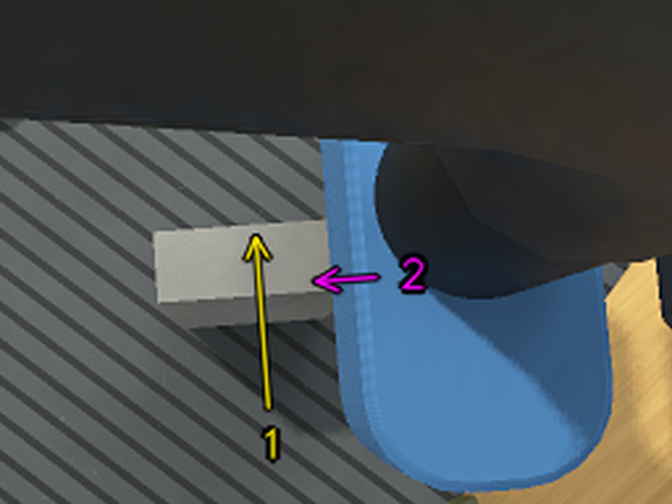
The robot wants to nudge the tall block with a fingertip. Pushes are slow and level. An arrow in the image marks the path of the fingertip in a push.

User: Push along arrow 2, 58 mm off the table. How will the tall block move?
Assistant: It slides along with almost no turn.
